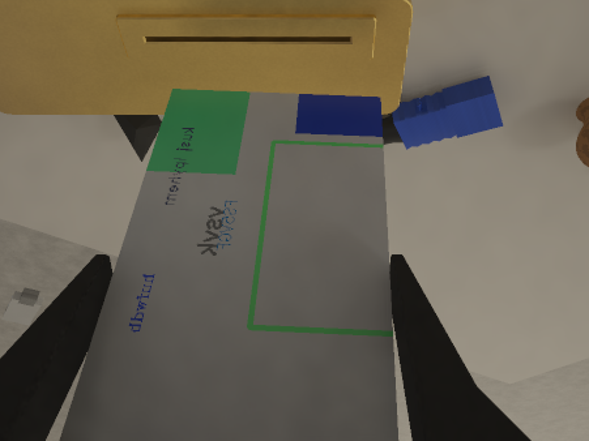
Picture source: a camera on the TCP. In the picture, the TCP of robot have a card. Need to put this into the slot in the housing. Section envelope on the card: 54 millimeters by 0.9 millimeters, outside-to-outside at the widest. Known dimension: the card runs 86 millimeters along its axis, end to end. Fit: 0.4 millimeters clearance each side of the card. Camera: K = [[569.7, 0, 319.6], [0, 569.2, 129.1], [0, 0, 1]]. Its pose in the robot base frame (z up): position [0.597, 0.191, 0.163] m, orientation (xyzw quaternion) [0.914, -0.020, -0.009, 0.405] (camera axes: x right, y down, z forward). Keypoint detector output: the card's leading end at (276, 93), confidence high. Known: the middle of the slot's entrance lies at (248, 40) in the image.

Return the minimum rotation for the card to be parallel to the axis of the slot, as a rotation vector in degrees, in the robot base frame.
[2, 2, 0]

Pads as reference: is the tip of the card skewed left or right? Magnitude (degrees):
2° right

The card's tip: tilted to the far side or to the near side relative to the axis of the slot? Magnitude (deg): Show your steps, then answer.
If it were straight, the card would be seen about 44° from end-on
It's seen about 43° from end-on
Its tail end leans 44 - 43 = 1° to the near side, so its tip points to the far side
Final answer: 1° to the far side

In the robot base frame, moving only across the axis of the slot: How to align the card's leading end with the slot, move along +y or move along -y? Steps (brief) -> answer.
Move right ≈ -8.8 mm, along [0.98, -0.19, 0.00]
Move to the far side ≈ -5.6 mm, along [-0.19, -0.98, 0.00]
y: -8.8 × -0.19 + -5.6 × -0.98 = 7.2 mm
Final answer: +y

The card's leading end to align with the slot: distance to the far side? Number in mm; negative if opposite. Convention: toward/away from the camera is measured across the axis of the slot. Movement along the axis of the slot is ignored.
-5.6

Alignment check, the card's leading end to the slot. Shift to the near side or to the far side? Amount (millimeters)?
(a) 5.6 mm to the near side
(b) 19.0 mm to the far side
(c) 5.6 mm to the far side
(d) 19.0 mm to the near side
a

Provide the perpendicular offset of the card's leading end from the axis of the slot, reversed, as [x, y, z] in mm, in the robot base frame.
[-7.5, 7.2, 0.0]

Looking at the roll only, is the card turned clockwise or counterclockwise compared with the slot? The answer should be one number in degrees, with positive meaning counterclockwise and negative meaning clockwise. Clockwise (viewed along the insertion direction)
-1

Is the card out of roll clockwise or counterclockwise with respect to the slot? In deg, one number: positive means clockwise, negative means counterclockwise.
+1

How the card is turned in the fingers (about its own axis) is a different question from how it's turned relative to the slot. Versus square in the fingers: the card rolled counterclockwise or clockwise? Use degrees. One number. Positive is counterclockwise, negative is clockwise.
-1

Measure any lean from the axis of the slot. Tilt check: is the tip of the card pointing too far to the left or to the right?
right

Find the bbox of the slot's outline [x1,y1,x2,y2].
[147, 38, 348, 42]

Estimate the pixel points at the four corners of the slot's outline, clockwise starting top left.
(147, 38), (348, 38), (348, 42), (148, 42)

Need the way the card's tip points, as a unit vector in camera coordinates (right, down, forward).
[0.04, -0.72, 0.69]

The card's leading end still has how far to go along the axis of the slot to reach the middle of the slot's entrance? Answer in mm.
13.2 mm

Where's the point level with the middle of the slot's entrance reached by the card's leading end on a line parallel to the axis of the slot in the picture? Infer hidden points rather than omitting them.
(279, 60)

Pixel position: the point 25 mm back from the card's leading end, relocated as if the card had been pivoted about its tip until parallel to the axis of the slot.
(270, 169)
